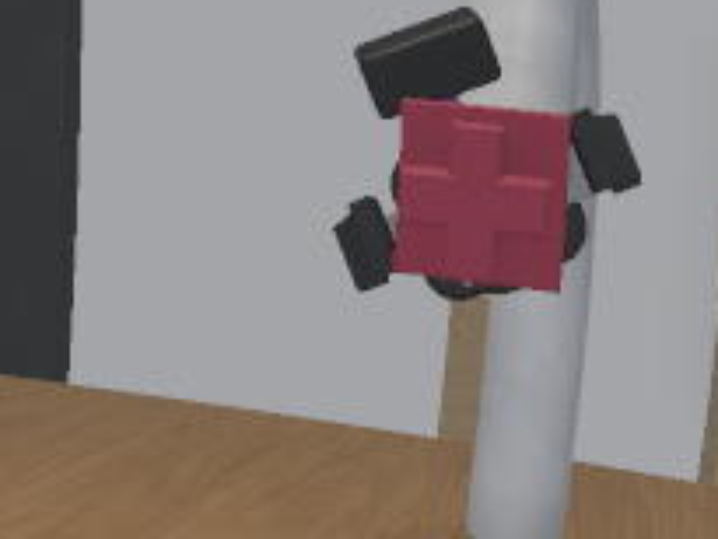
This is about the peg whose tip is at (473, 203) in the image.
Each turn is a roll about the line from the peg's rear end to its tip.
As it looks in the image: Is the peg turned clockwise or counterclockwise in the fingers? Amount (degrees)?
Clockwise, 26°

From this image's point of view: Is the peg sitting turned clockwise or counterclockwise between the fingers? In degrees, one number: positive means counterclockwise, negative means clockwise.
-26
